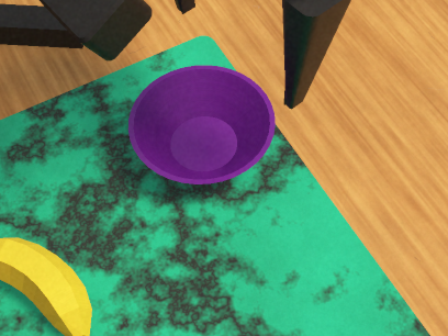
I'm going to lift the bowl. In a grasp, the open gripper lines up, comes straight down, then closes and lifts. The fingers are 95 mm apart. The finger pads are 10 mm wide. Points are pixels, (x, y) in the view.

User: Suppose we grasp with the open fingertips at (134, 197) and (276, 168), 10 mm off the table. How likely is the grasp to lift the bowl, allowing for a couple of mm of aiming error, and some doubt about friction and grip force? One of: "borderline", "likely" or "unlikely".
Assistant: borderline
